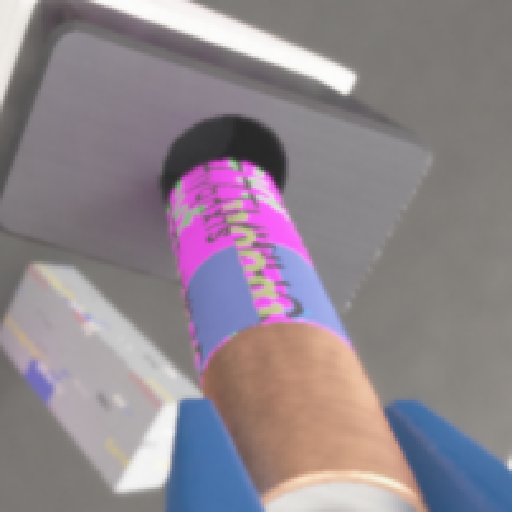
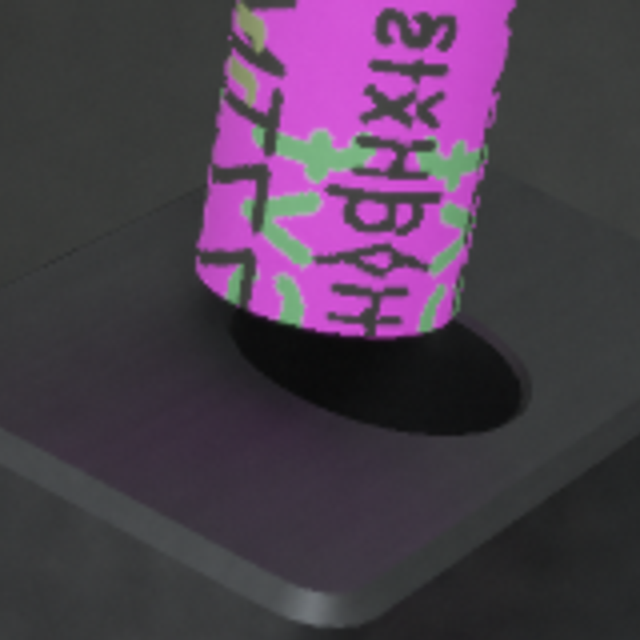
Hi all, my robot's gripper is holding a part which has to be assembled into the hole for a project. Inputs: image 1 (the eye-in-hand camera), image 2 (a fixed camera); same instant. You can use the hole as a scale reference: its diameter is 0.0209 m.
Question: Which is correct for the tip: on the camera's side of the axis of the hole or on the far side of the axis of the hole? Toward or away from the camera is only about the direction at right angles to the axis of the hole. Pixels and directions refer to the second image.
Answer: far side

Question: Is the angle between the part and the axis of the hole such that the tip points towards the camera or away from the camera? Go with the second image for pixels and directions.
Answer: towards

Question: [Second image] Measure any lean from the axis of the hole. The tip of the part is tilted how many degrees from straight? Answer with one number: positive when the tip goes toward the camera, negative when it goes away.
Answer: +6°

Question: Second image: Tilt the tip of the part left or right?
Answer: Left

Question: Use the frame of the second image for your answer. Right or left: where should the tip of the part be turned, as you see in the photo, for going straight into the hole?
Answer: left
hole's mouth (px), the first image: (223, 176)
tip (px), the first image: (222, 209)
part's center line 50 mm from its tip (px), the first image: (293, 426)
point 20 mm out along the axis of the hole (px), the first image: (260, 224)
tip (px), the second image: (326, 290)
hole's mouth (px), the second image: (379, 351)
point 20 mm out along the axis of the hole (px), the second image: (456, 90)
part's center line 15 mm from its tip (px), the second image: (362, 80)
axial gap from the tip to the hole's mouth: 3 mm
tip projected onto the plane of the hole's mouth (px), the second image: (315, 326)
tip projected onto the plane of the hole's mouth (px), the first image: (217, 202)

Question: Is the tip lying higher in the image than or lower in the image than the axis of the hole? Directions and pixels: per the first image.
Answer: lower
